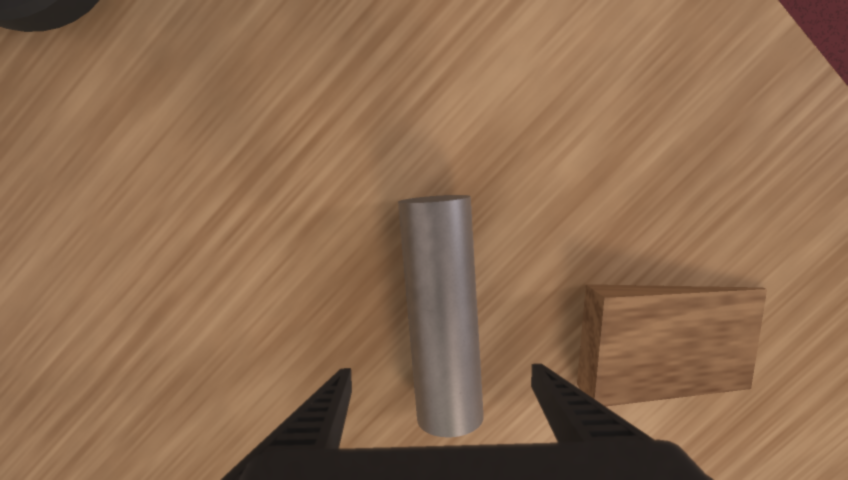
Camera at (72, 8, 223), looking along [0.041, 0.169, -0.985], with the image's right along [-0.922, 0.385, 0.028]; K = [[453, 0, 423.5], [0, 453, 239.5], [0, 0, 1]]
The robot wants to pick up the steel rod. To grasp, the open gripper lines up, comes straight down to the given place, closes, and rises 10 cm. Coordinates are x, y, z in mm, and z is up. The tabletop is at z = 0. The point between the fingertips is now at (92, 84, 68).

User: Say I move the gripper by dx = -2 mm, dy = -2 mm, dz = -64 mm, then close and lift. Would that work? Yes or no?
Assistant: Yes

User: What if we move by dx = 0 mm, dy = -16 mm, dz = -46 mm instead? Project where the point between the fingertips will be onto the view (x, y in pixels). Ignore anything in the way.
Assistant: (421, 299)

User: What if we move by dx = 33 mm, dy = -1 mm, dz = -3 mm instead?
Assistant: (358, 404)

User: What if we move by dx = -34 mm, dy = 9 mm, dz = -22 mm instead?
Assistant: (521, 341)

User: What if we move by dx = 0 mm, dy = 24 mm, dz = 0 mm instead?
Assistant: (465, 431)

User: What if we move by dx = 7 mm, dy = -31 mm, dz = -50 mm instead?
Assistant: (396, 275)

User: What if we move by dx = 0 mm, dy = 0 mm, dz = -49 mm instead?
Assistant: (435, 329)

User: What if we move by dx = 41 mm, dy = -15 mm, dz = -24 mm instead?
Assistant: (333, 356)

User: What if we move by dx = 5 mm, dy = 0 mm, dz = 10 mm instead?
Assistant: (429, 396)
